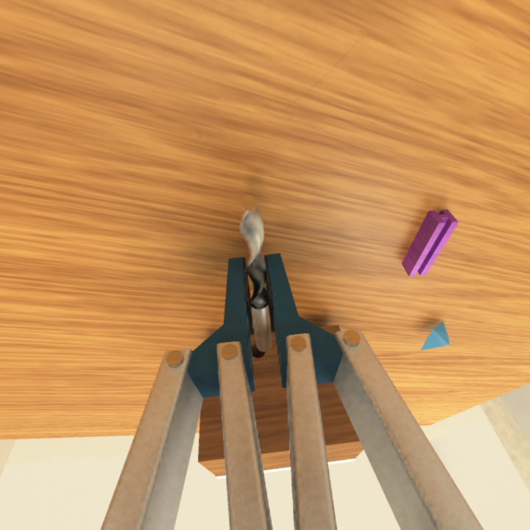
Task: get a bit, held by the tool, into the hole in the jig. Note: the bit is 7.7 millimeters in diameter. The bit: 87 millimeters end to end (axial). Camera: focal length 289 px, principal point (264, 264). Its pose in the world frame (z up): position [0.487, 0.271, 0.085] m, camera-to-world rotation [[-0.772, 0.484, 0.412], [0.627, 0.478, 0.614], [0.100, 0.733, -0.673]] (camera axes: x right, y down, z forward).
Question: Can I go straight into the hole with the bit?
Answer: No. Shift the bit 3.3 mm to the left. Then push it straight in.
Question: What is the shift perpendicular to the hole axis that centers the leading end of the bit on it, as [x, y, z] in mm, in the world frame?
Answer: [2.7, -2.0, -0.1]
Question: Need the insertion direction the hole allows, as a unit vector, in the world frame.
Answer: [0.59, 0.81, 0.00]
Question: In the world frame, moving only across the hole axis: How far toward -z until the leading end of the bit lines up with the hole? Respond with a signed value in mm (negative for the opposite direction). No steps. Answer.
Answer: +0.1
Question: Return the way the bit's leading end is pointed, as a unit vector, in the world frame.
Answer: [0.59, 0.81, 0.00]
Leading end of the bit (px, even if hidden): (264, 345)
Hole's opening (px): (258, 350)
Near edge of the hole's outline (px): (258, 357)
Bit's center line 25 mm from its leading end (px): (261, 318)
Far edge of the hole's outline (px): (257, 343)
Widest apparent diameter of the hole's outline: 16 px
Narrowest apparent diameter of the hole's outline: 14 px
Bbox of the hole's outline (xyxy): [250, 343, 265, 358]
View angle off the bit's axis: 27°
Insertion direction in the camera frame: [0.05, 0.67, 0.74]
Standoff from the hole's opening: 5.2 mm
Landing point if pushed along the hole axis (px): (264, 349)
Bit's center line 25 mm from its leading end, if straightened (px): (261, 318)
